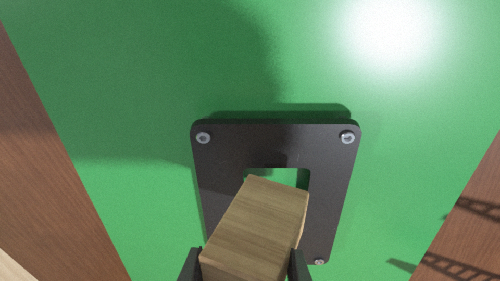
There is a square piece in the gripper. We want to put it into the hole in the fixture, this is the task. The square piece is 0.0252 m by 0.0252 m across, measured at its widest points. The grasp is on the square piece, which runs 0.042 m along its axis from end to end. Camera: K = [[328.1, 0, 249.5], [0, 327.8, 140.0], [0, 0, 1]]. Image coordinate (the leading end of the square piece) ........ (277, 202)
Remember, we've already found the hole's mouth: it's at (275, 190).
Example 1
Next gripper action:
Swing the square piece's rear end 21.6° right and 4.1° to the far side, pivoting on its tip. Move the square piece 4.8 mm to the far side. Then slide it straight in.

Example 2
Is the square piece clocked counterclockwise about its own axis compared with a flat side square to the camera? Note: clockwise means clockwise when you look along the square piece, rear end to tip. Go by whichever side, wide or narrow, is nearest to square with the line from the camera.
Yes
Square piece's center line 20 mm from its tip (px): (259, 240)
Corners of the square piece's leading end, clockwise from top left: (252, 174), (307, 191), (300, 228), (251, 211)
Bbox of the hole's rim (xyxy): [242, 167, 311, 211]
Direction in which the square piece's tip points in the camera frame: [0.39, -0.56, 0.73]
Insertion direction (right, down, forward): [0.02, -0.64, 0.77]
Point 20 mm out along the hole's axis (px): (277, 228)
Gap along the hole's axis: 10.4 mm
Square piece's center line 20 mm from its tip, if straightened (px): (279, 245)
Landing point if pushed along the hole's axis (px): (276, 183)
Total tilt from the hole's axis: 21.9°
